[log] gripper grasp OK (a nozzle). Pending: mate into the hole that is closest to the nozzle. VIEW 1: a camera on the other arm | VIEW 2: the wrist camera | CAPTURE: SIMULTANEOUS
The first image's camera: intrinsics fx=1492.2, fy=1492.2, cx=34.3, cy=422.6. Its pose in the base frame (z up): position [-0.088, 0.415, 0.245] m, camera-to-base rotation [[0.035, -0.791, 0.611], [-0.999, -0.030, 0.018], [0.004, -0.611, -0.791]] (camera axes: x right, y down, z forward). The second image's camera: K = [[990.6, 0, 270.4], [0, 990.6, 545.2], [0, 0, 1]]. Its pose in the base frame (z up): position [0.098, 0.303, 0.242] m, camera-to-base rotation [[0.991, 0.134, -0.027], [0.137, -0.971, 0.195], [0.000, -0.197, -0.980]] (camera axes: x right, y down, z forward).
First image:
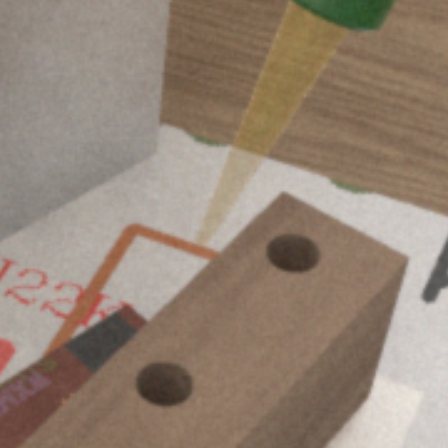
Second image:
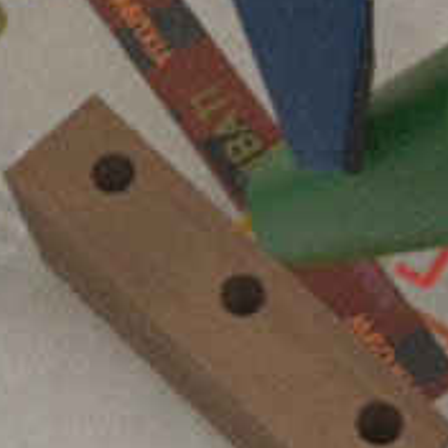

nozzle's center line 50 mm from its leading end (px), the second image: (322, 197)
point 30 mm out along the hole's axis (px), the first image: (178, 265)
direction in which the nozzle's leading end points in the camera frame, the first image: [-0.38, 0.77, 0.51]
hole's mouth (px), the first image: (164, 383)
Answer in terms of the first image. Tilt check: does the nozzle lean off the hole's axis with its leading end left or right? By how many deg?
left, 19 deg
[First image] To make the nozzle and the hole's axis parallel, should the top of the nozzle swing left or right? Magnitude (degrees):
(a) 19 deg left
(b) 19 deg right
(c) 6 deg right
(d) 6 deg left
a
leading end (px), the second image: (238, 226)
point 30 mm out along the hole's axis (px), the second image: (238, 223)
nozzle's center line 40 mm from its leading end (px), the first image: (322, 10)
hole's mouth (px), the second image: (242, 294)
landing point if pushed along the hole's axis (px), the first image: (182, 381)
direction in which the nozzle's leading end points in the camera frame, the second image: [-0.26, -0.22, 0.94]
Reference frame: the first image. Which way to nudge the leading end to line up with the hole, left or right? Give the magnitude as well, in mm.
left, 3.2 mm
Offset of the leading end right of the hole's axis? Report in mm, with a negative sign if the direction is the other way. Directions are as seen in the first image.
3.2
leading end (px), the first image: (201, 242)
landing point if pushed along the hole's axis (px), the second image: (243, 309)
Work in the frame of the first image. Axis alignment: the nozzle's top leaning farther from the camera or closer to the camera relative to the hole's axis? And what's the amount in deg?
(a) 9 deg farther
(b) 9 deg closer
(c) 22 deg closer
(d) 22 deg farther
d
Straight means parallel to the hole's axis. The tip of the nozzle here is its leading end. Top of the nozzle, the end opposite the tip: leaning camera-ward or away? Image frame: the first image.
Away
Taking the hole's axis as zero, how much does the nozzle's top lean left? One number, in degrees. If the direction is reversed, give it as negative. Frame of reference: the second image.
-13
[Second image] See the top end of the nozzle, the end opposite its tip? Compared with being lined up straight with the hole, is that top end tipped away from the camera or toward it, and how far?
Toward the camera, 26 degrees.
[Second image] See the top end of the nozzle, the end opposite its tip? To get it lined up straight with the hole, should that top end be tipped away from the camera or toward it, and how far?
Away from the camera, 26 degrees.
